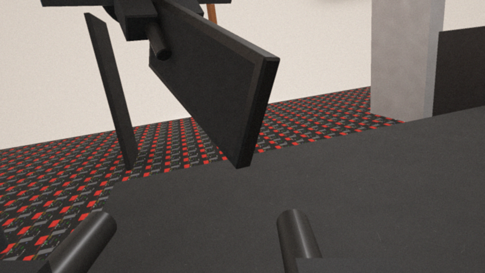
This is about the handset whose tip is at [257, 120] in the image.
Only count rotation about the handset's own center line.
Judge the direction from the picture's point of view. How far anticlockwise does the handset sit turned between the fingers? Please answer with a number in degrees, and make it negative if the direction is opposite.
-9
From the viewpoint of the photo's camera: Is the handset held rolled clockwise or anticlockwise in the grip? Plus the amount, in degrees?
9 deg clockwise
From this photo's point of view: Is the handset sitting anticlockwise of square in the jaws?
No
